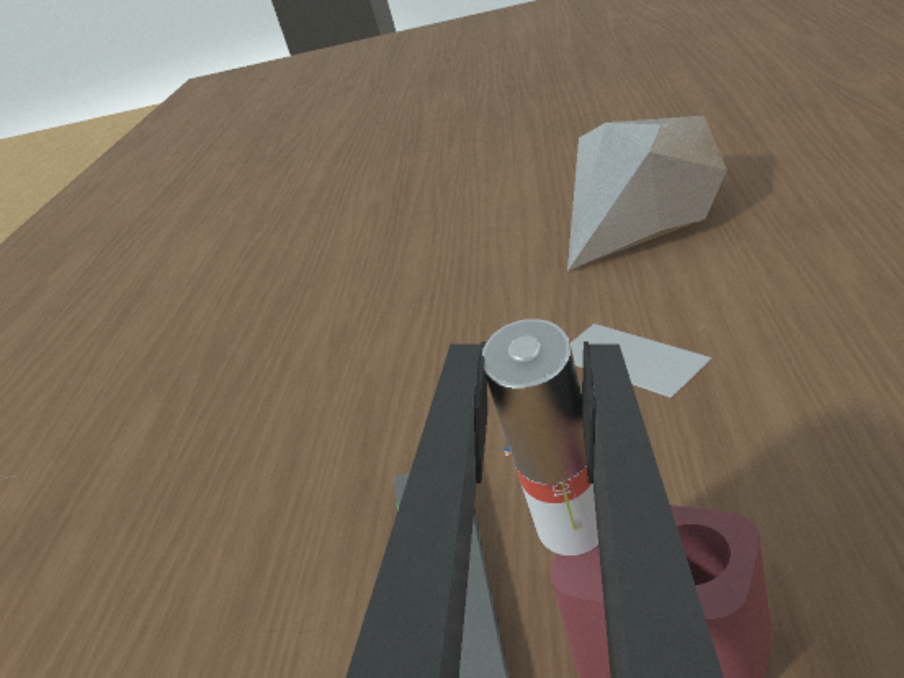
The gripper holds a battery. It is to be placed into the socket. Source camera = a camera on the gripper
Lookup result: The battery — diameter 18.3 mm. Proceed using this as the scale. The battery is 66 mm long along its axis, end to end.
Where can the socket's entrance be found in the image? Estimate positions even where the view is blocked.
(689,553)

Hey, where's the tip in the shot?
(572,522)

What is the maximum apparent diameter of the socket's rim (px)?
81 px

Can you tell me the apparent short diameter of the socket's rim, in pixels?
61 px

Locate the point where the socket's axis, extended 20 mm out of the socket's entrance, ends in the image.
(678,489)

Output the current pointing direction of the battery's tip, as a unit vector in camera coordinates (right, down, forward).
[0.18, 0.72, 0.67]

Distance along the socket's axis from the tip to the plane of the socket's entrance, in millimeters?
2 mm

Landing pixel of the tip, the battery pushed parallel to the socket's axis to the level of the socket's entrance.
(574,529)

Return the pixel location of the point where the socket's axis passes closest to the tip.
(688,546)

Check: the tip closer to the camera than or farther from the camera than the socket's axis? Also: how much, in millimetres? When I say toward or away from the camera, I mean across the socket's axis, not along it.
Farther, 15 mm

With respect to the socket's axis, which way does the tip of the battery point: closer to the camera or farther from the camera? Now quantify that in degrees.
Farther, 14.7 degrees
